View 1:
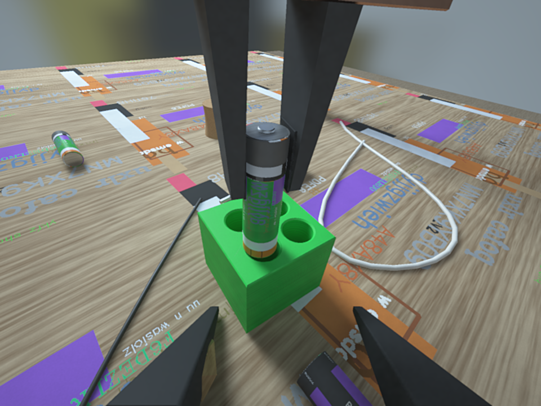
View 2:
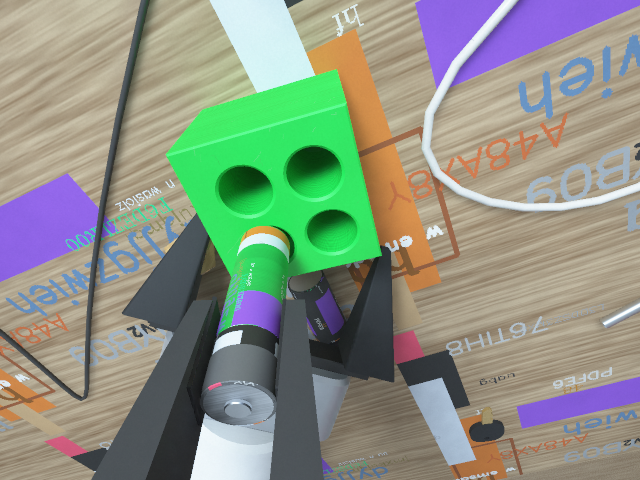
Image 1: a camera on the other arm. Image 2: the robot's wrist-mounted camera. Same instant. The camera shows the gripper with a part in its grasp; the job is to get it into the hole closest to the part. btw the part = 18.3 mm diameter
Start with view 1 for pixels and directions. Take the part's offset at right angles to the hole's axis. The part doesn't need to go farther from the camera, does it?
No, it doesn't.
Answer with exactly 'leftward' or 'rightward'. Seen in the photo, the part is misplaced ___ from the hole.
leftward
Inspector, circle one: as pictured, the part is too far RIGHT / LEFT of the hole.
Left
